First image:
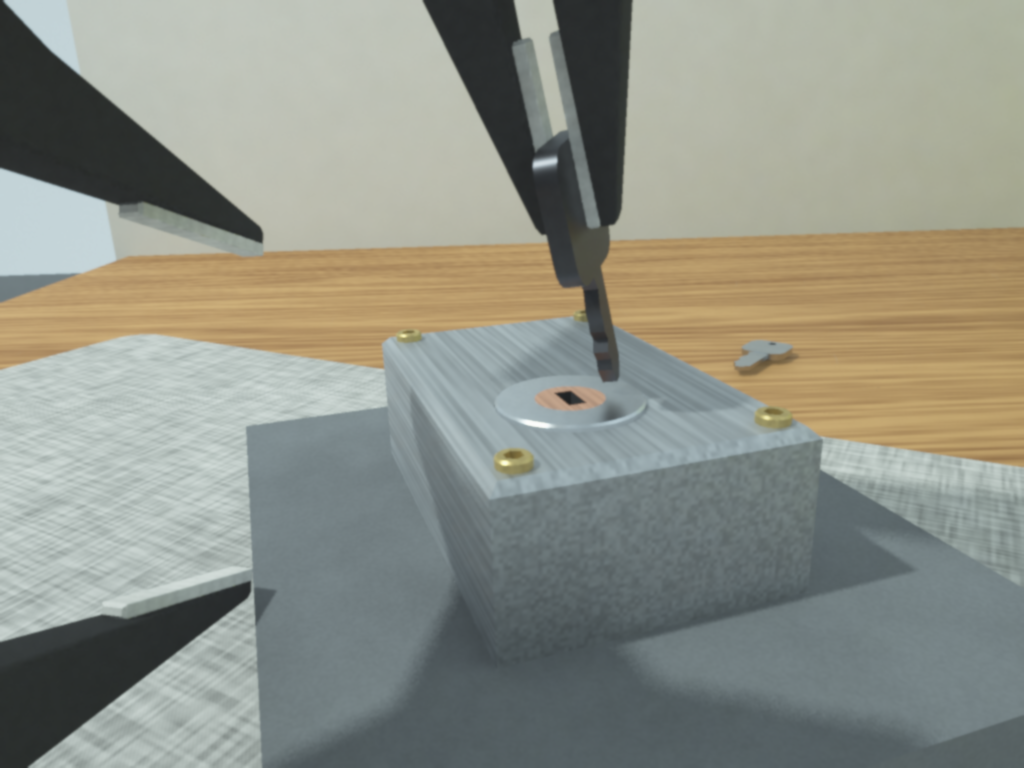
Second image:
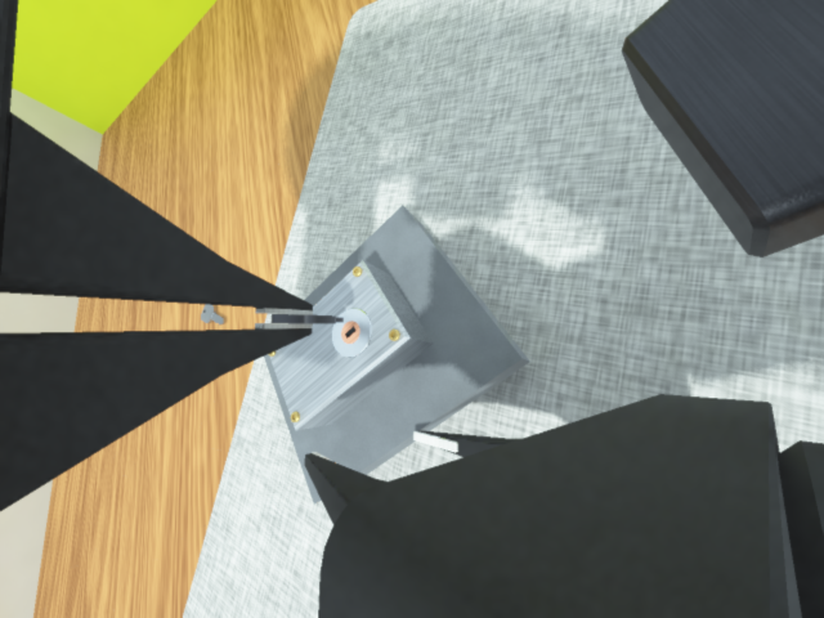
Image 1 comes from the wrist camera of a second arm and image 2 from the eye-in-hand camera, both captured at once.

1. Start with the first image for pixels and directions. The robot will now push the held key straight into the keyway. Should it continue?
Not yet. Swing the held key's rear end 11° right and 8° farther from the camera, pivoting on its tip. Turn it 39° counterclockwise, as seen from its rear end. Shift the held key 7.2 mm left and 3.0 mm closer to the camera. Then push it straight in.
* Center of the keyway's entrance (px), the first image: x=570, y=398
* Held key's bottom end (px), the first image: x=611, y=379
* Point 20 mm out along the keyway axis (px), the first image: x=569, y=284
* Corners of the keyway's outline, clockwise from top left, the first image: x=553, y=393, x=571, y=390, x=587, y=403, x=568, y=405
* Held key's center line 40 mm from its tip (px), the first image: x=563, y=152
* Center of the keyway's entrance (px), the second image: x=350, y=332
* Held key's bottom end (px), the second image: x=342, y=320
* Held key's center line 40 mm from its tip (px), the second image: x=291, y=319
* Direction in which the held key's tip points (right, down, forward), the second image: [0.30, 0.05, 0.95]
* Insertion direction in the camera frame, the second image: [0.46, 0.20, 0.86]
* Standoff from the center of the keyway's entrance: 2.4 mm
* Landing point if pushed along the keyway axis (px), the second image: x=344, y=320
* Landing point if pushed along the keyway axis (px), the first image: x=611, y=392

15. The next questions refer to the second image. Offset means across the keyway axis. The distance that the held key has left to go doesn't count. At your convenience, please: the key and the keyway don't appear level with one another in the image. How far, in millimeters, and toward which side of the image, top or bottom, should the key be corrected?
Toward the bottom, 5.3 mm
